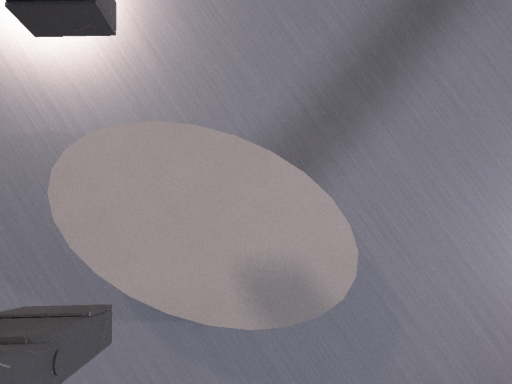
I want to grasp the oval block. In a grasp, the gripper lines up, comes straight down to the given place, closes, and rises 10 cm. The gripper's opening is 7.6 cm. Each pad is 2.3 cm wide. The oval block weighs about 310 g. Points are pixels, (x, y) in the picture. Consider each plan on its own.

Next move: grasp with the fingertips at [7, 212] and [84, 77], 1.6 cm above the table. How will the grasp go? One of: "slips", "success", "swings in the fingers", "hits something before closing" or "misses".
misses

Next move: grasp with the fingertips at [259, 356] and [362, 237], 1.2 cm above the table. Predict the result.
It slips out as the fingers close.
